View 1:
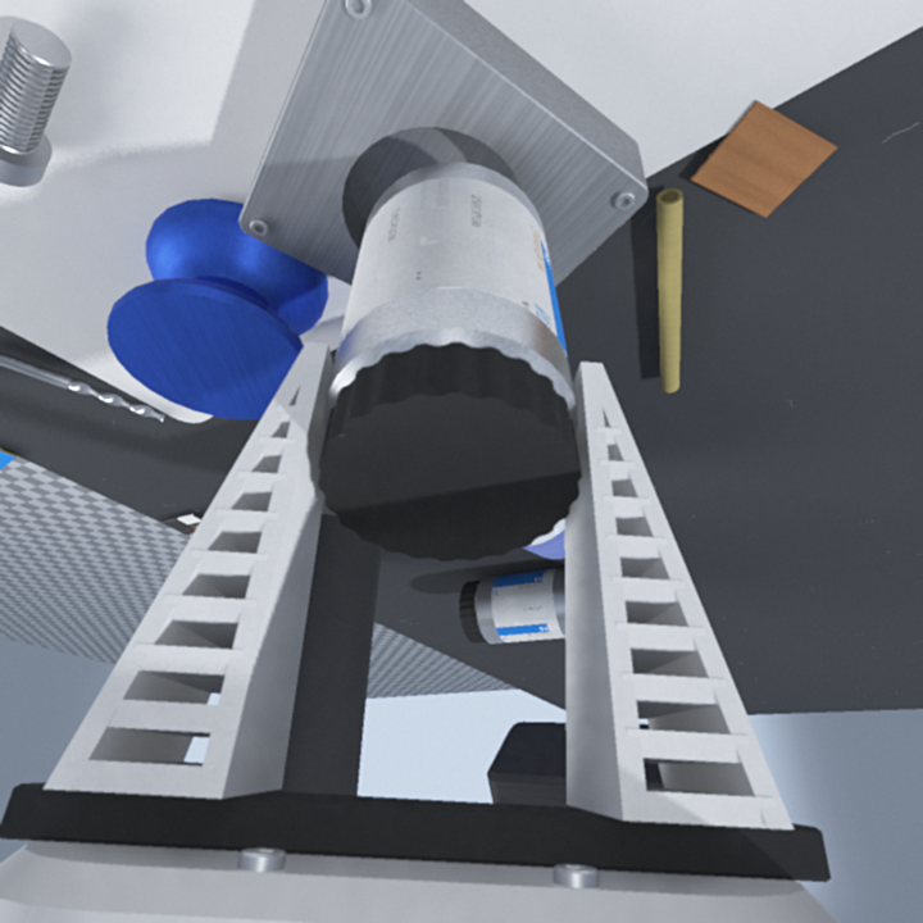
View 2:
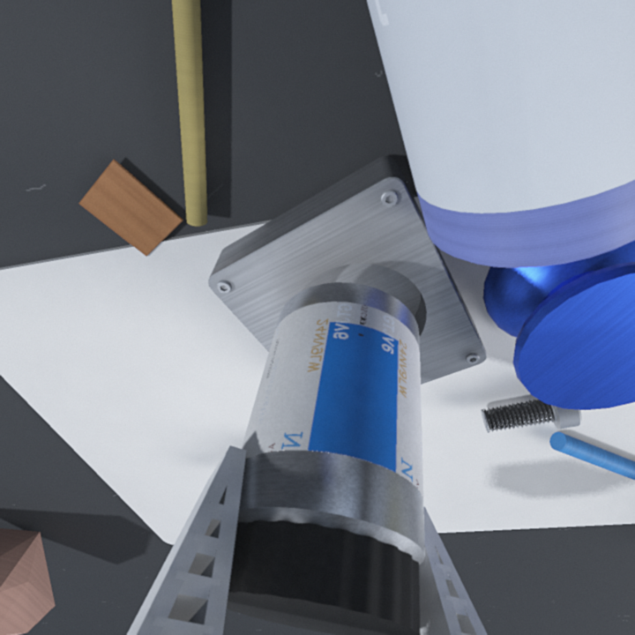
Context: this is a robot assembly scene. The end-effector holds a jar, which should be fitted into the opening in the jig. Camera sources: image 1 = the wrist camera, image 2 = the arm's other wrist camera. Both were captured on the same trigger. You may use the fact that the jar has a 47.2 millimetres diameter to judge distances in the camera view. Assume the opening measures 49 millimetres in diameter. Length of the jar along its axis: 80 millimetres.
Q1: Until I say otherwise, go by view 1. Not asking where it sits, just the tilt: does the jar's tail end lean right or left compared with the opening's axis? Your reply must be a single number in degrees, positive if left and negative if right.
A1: -1
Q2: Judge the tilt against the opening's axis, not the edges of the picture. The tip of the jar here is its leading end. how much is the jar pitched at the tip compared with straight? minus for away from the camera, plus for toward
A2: -11°
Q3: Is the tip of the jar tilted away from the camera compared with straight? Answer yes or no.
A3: yes
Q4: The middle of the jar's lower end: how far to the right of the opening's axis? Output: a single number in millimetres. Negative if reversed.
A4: 6.2
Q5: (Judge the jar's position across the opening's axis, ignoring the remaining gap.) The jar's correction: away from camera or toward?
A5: Toward the camera.
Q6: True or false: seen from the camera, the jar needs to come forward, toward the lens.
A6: True
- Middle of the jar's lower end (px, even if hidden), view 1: (454, 252)
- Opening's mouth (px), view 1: (433, 218)
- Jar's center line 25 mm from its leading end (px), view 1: (453, 307)
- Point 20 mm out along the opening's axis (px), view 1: (429, 269)
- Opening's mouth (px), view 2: (358, 320)
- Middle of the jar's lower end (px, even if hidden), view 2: (347, 330)
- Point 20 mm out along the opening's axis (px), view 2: (361, 359)
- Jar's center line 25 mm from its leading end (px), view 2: (339, 392)
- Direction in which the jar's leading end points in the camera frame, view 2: [0.15, -0.73, 0.67]
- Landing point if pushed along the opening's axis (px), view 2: (347, 310)
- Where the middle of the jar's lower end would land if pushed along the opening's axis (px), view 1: (456, 226)
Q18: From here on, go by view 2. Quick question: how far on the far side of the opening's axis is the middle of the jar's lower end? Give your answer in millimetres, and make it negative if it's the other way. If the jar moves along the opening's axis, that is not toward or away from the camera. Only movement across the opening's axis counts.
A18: -5.0
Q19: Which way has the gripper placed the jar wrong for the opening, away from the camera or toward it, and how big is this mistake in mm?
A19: Toward the camera, 5.0 mm.
